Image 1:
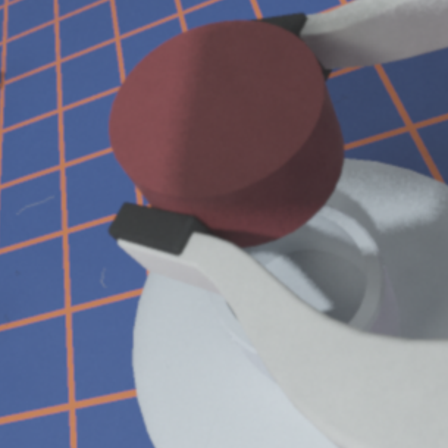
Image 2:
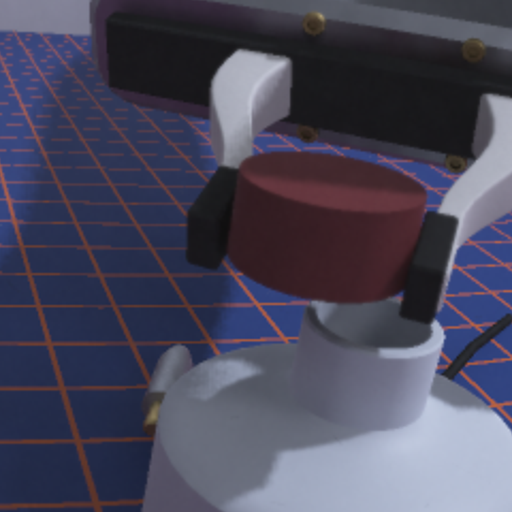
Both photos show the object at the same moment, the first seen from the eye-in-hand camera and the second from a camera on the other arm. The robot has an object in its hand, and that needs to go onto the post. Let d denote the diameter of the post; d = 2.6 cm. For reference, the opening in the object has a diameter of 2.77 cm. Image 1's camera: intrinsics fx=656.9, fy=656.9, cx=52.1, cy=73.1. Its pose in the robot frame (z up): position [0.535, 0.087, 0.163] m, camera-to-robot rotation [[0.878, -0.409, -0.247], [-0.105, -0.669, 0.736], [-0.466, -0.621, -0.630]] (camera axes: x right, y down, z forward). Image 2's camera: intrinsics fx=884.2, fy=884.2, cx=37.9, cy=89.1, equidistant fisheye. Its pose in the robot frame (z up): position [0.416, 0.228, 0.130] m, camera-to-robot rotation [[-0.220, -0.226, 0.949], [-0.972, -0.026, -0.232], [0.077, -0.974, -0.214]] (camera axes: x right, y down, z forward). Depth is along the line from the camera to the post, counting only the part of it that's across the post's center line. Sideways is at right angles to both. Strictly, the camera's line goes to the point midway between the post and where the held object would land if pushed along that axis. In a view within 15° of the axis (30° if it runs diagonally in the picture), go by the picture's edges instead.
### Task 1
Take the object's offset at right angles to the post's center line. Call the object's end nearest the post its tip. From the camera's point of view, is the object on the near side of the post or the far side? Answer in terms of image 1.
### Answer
The far side.

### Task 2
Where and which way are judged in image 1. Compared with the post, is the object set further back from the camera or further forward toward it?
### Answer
Further back

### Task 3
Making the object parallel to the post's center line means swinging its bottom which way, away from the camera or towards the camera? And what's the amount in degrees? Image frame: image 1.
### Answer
0°

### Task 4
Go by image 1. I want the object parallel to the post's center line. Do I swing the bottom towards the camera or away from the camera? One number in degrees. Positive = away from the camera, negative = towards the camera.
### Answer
0
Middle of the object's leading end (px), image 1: (238, 157)
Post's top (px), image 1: (290, 273)
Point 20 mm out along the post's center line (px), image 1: (253, 208)
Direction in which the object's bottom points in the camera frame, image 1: [0.47, 0.62, 0.63]
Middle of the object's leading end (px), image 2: (318, 264)
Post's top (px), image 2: (375, 320)
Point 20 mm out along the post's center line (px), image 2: (398, 214)
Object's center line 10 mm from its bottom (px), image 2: (328, 207)
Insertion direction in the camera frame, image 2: [-0.08, 0.97, 0.21]
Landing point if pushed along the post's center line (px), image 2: (305, 327)
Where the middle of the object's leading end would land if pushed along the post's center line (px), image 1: (258, 195)
